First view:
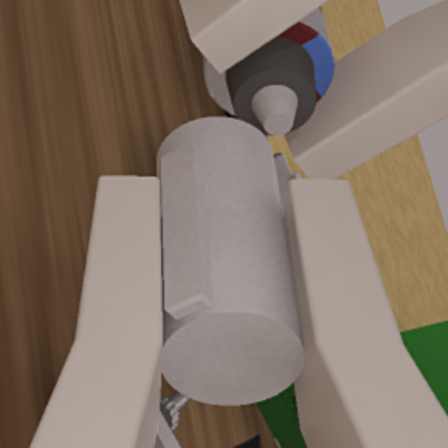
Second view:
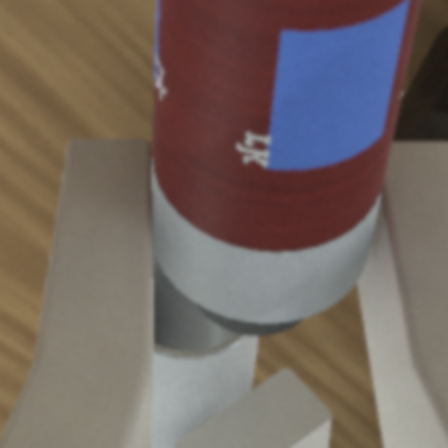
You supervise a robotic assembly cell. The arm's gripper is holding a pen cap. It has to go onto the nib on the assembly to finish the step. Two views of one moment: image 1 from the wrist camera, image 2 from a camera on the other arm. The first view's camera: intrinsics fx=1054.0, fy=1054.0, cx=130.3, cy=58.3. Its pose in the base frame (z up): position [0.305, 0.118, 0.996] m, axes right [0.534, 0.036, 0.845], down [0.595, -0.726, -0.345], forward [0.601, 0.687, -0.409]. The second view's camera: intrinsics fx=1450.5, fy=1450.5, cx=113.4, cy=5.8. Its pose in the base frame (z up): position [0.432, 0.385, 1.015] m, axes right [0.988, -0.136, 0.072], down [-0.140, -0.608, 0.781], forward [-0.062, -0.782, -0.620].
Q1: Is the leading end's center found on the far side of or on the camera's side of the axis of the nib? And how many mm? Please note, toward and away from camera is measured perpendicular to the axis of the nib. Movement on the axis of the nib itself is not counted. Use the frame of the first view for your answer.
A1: Camera's side, 1.9 mm

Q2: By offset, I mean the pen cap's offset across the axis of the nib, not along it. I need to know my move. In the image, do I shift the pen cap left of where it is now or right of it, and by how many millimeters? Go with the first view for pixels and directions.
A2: Right of it, 11.1 mm

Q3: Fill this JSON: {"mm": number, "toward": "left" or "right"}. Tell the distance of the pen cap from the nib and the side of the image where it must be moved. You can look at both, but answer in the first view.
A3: {"mm": 11.1, "toward": "right"}
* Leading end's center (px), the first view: (214, 161)
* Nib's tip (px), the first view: (278, 124)
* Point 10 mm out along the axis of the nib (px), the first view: (284, 164)
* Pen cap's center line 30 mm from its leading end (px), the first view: (227, 304)
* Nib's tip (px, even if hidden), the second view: (249, 310)
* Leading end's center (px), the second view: (185, 291)
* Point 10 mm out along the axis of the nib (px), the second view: (244, 358)
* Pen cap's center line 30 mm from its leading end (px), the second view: (178, 417)
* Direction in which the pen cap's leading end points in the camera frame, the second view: [0.00, -0.72, -0.70]
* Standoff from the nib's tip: 9.5 mm
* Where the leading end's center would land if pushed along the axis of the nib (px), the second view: (188, 245)
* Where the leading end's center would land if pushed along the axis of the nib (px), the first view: (211, 124)

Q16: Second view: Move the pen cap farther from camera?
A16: No

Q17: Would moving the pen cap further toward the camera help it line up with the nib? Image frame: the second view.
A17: Yes

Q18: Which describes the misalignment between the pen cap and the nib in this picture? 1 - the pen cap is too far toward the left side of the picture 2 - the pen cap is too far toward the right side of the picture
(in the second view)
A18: 1

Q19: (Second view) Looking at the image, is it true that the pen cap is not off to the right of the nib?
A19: Yes
